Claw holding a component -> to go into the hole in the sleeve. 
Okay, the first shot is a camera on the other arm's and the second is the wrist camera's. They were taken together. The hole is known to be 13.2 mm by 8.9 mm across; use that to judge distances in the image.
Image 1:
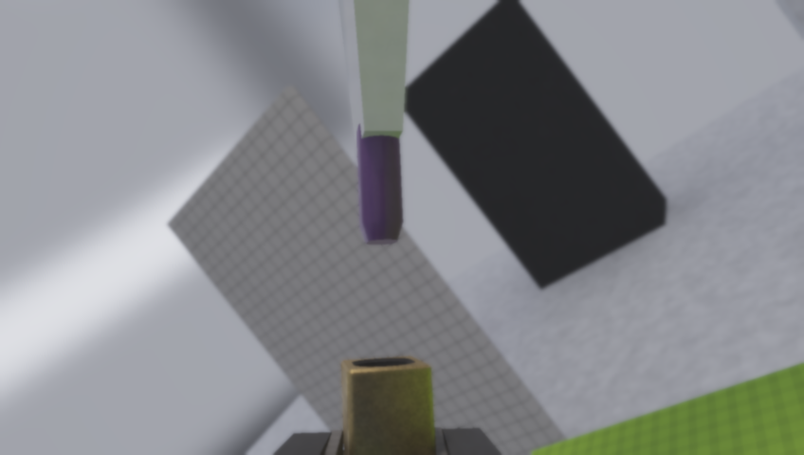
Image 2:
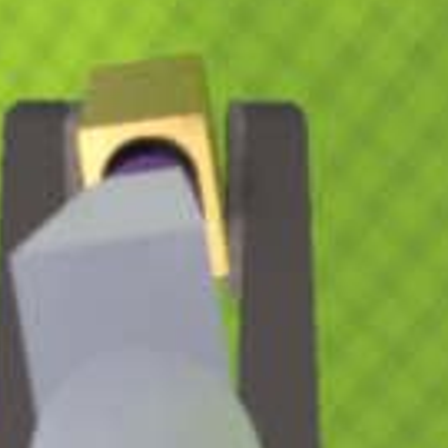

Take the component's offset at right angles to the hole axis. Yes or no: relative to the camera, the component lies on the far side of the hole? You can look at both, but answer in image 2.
No
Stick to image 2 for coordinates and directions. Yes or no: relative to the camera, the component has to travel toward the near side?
No
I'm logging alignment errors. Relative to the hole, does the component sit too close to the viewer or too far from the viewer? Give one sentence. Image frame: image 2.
It sits too close to the viewer.
